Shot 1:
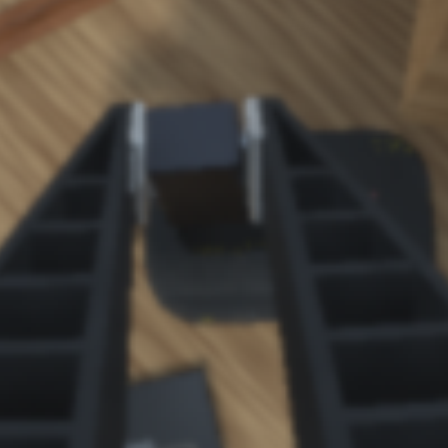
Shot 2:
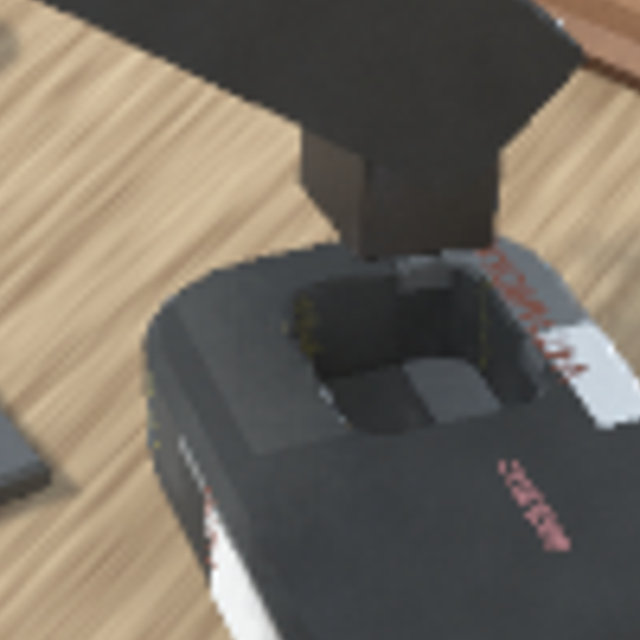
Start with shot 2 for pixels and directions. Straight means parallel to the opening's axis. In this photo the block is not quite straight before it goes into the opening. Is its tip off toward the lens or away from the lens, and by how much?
Toward the lens, 9°

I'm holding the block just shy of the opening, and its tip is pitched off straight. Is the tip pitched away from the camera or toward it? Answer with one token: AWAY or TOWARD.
TOWARD

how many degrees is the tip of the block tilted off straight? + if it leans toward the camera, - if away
+9°

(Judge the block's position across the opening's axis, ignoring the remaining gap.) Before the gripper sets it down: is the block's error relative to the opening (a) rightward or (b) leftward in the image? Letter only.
b

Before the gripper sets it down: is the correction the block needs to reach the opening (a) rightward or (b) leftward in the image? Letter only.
a

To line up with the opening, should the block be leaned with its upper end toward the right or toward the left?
Its upper end should be leaned toward the left.

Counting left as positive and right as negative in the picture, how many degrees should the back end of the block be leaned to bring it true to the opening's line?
5°

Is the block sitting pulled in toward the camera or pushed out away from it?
Pushed out away from the camera, 4.0 mm.

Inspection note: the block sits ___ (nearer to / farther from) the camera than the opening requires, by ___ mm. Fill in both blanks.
Farther from, 4.0 mm
